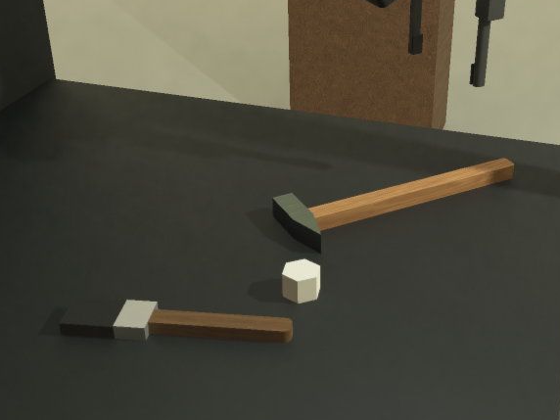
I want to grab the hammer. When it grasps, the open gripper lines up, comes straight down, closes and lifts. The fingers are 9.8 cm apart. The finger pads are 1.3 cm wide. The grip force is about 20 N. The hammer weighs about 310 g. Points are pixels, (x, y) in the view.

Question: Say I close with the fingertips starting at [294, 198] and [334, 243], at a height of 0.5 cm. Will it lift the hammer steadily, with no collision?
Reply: Yes.
